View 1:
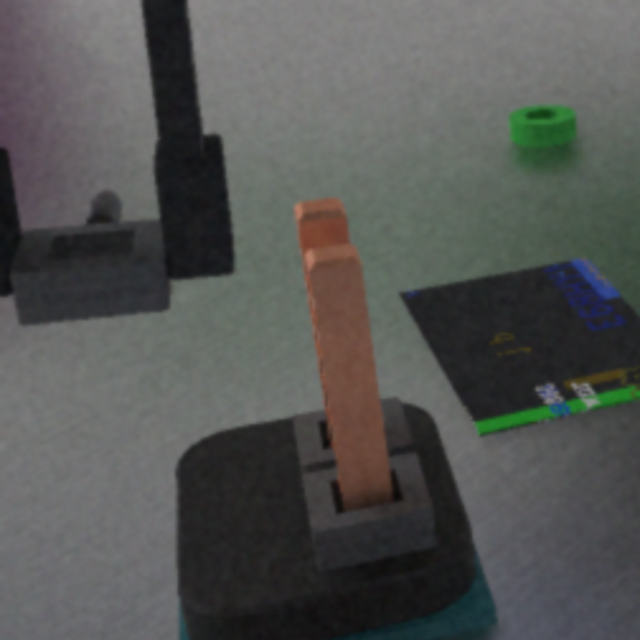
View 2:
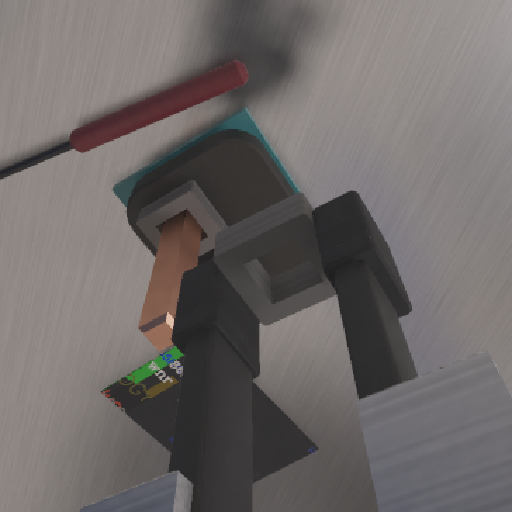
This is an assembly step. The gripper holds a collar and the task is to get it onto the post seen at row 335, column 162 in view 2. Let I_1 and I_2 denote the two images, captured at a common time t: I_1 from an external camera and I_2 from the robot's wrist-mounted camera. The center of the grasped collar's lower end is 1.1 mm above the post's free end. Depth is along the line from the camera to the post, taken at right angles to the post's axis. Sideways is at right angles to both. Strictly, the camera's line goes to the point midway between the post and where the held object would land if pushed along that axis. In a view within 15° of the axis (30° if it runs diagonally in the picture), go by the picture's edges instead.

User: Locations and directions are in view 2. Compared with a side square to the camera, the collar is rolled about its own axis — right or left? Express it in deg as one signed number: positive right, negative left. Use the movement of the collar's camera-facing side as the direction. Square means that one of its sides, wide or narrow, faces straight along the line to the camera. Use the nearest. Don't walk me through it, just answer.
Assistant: -25.2
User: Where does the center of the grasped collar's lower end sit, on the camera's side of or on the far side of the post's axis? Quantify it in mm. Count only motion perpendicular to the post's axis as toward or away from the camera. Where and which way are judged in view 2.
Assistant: Camera's side, 26.1 mm
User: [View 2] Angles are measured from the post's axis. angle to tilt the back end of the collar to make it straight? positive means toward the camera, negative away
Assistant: +3.7°
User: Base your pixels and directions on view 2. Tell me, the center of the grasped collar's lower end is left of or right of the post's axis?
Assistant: Right
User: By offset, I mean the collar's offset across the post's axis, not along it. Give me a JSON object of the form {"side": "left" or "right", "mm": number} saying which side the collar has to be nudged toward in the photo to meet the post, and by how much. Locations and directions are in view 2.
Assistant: {"side": "left", "mm": 25.6}
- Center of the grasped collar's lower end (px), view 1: x=99, y=295
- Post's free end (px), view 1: x=331, y=252
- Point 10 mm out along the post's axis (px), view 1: x=324, y=198
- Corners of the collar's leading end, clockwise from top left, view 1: x=32, y=279, x=172, y=266, x=170, y=311, x=17, y=327
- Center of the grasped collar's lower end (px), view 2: x=281, y=248
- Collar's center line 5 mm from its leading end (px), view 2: x=282, y=262
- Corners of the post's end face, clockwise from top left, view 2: x=144, y=332, x=165, y=321, x=181, y=338, x=159, y=349
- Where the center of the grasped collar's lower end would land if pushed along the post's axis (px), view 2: x=281, y=245
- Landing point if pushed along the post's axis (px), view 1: x=100, y=301
